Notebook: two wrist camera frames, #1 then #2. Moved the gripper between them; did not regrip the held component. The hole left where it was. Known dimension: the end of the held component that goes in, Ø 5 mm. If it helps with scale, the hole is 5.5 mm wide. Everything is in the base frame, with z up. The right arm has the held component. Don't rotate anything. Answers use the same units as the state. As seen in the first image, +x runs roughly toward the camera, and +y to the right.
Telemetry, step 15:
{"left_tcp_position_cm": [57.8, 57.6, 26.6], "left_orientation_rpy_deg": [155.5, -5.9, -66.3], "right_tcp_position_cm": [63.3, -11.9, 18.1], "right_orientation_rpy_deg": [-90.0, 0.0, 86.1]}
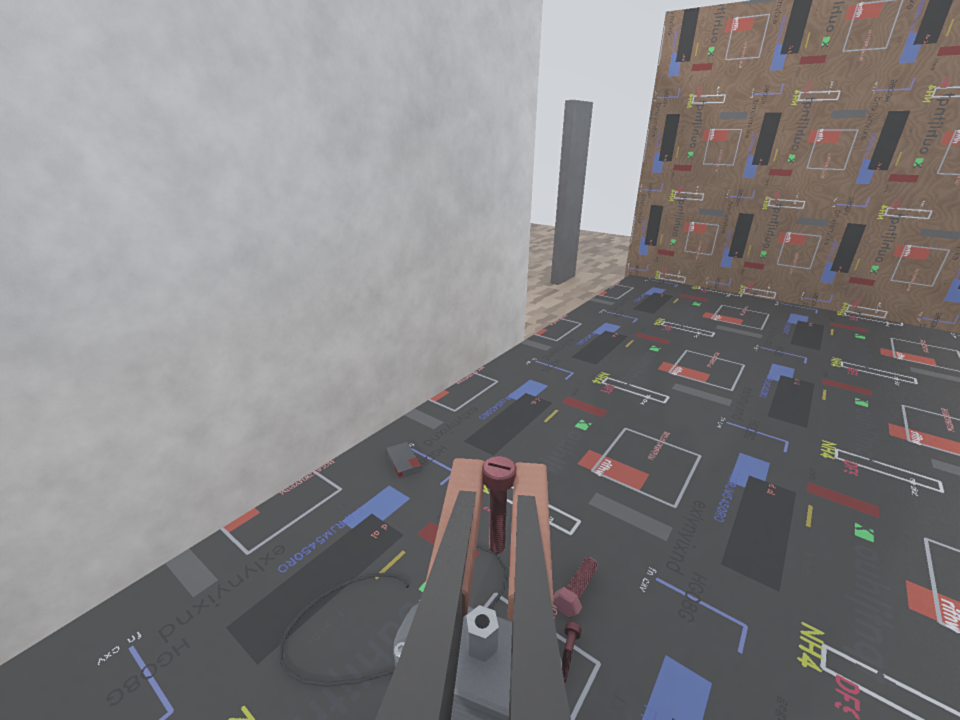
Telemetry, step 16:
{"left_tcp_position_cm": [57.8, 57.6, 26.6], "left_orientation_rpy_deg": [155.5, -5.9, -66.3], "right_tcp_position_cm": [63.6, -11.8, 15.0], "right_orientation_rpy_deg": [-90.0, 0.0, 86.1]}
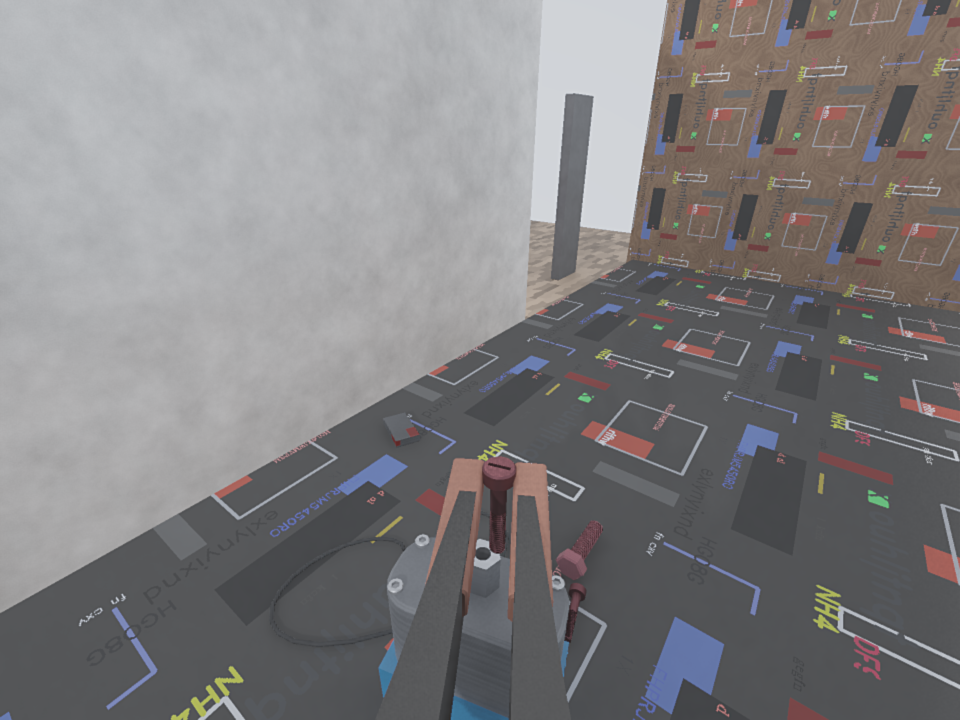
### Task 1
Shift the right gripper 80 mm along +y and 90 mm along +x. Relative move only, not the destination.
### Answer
[9.0, 8.0, 0.0]
